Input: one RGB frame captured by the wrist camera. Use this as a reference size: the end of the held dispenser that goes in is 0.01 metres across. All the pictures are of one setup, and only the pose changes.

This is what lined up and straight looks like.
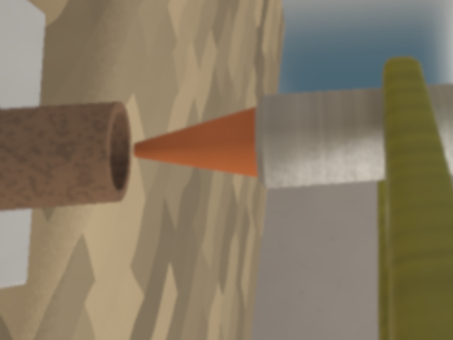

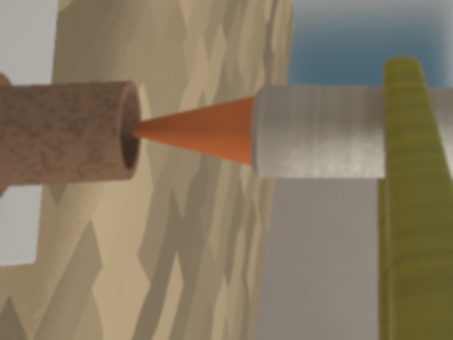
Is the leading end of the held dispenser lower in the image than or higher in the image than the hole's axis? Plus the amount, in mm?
Higher, 0.1 mm
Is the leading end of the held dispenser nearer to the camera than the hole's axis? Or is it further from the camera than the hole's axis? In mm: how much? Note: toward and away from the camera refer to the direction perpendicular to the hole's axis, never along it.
Further, 1.5 mm
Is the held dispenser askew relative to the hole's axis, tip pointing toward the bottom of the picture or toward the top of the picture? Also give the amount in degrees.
Up, 3°
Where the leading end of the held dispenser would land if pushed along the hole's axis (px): [133, 129]

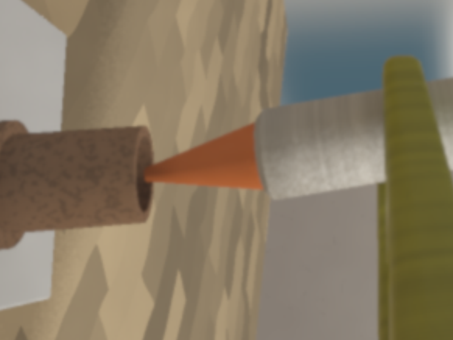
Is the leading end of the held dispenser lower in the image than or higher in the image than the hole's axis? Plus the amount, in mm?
Lower, 0.1 mm
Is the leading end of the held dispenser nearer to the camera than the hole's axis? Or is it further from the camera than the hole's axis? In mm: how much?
Nearer, 0.2 mm
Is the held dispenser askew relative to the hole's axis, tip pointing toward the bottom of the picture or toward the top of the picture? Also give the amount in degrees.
Down, 5°
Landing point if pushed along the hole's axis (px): [144, 174]

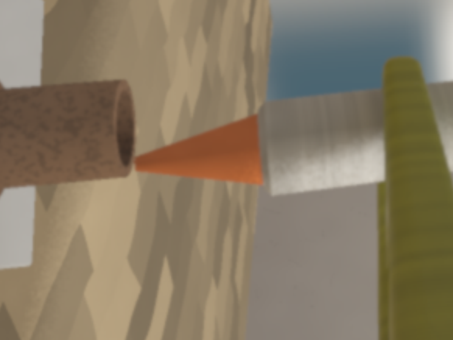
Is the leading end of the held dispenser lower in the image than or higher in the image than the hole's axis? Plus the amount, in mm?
Lower, 5.1 mm
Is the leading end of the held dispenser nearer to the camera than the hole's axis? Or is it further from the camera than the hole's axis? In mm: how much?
Nearer, 2.7 mm
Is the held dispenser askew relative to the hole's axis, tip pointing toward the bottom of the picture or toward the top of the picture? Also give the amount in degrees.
Down, 2°
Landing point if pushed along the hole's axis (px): [121, 165]

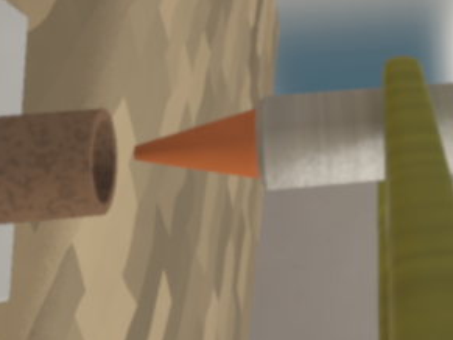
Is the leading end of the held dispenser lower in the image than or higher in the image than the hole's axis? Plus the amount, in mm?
Higher, 0.7 mm
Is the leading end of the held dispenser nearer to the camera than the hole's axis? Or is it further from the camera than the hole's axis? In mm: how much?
Further, 5.4 mm
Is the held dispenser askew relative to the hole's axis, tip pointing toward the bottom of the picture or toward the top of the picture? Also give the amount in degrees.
0°
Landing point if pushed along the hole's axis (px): [114, 154]

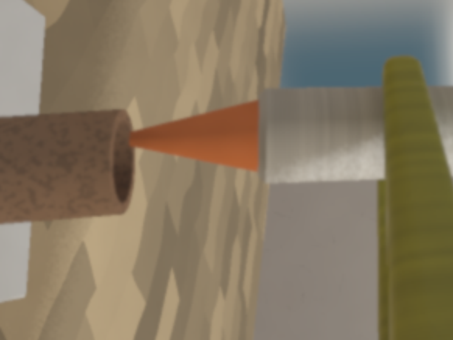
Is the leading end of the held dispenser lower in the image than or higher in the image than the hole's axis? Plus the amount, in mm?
Higher, 2.9 mm
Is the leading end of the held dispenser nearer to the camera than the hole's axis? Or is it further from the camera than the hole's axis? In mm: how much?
Further, 1.3 mm
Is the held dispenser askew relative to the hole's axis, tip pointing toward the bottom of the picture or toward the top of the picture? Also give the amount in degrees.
Up, 2°
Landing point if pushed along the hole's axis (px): [125, 139]

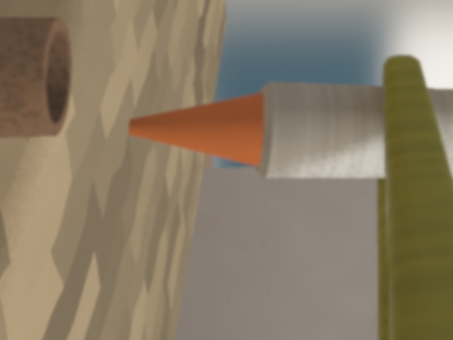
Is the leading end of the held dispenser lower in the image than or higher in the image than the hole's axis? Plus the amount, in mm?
Lower, 6.3 mm
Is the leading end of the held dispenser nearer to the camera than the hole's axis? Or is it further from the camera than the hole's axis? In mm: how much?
Further, 11.5 mm
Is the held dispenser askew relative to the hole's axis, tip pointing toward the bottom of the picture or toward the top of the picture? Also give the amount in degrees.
Up, 3°
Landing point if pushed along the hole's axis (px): [77, 128]

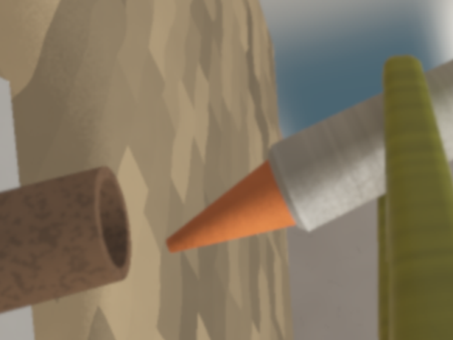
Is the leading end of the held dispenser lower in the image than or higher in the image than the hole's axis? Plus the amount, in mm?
Lower, 4.7 mm
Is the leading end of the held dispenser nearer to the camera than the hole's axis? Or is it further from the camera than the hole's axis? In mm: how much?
Further, 13.1 mm
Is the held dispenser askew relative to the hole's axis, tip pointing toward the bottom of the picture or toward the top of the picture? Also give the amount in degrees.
Down, 11°
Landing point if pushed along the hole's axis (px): [146, 252]
